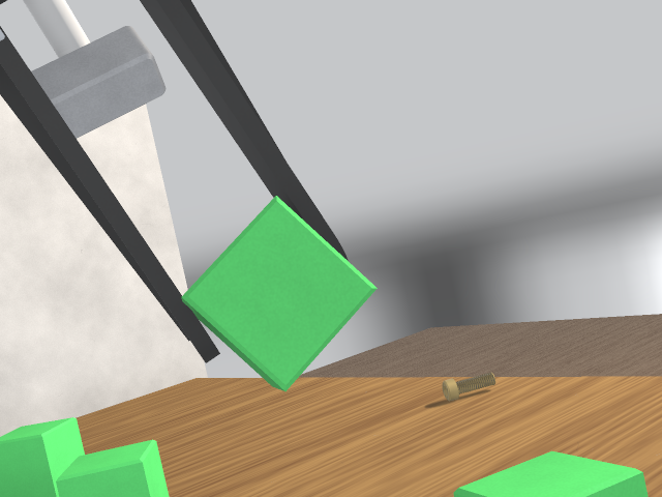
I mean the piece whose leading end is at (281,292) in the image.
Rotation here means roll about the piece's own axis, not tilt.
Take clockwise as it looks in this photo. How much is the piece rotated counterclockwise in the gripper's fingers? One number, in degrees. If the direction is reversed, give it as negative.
13.6
